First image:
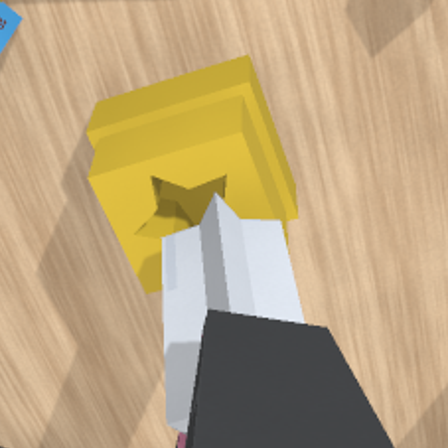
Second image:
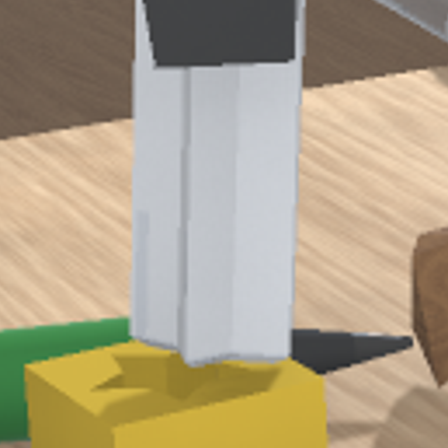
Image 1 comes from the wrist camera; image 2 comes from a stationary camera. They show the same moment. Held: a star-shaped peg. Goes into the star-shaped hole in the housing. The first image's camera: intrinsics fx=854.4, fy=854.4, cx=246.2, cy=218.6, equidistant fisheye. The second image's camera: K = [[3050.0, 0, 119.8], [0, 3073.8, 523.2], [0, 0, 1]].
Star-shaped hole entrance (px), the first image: (190,218)
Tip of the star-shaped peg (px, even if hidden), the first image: (222,241)
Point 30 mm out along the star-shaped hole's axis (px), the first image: (180,329)
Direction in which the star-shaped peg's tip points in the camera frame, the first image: [-0.09, -0.53, 0.84]
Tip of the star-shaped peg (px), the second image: (218,349)
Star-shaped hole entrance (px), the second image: (171,371)
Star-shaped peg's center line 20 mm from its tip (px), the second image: (222,190)
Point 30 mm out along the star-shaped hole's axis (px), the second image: (154,137)
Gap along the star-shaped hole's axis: 3.2 mm
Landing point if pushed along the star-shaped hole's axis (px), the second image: (220,373)
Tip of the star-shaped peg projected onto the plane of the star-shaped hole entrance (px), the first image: (223,231)

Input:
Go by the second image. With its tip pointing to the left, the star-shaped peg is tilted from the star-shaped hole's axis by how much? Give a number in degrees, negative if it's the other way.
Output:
5

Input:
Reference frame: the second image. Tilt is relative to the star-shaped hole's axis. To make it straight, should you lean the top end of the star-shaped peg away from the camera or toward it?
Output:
toward

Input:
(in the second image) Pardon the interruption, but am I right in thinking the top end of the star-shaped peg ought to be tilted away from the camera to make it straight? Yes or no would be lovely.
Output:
No

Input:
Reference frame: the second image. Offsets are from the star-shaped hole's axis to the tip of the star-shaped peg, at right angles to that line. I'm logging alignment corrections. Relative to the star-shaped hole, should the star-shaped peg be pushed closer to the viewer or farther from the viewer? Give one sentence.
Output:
It should be pushed farther from the viewer.

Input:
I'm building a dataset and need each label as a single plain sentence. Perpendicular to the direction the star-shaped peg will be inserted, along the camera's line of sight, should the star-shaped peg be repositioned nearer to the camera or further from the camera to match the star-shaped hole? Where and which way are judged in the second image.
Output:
It should be repositioned further from the camera.
